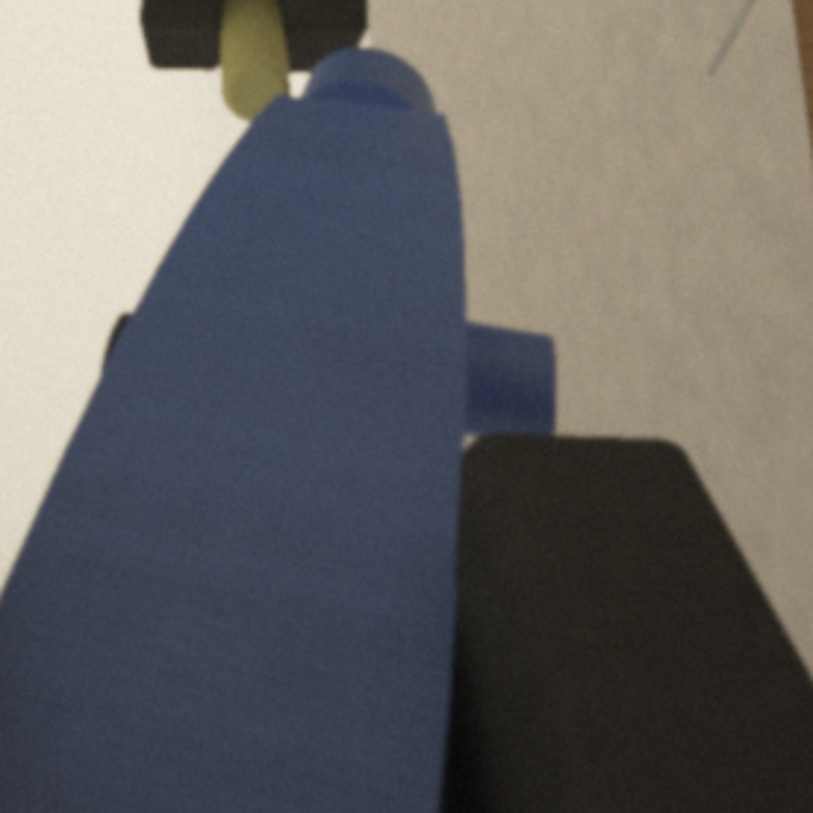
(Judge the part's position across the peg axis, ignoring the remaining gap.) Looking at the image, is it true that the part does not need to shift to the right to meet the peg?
Yes

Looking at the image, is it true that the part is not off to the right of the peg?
No

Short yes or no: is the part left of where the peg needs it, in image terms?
No

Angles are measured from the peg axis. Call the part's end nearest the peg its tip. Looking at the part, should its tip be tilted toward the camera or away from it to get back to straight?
toward

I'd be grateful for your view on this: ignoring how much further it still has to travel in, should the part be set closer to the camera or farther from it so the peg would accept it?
closer

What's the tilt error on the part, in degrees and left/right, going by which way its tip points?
12.8° right

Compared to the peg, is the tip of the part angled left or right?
Right.
